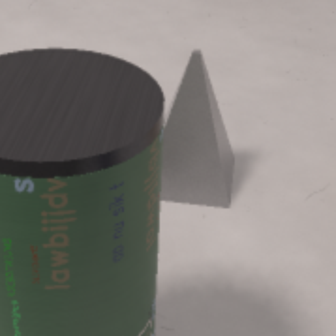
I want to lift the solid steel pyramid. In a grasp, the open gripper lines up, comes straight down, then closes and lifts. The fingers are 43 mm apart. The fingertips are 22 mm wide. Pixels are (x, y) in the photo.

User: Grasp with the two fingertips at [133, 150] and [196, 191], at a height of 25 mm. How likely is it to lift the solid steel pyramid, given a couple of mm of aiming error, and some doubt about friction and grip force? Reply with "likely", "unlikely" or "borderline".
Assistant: unlikely
